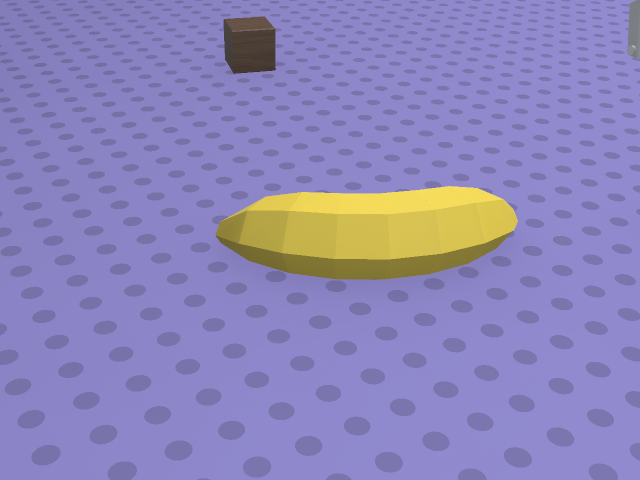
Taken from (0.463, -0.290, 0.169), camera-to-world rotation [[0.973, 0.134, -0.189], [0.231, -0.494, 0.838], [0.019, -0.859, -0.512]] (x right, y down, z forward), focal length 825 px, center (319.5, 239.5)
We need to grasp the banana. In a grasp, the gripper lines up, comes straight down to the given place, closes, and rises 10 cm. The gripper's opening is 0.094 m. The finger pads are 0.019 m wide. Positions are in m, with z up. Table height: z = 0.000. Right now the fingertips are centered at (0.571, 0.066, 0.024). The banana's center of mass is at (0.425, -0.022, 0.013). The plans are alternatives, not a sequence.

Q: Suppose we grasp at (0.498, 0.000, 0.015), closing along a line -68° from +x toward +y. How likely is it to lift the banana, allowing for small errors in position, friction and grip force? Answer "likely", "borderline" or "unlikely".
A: unlikely

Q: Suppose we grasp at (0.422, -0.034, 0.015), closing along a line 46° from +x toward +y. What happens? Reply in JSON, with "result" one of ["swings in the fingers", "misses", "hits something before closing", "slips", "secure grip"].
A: {"result": "hits something before closing"}
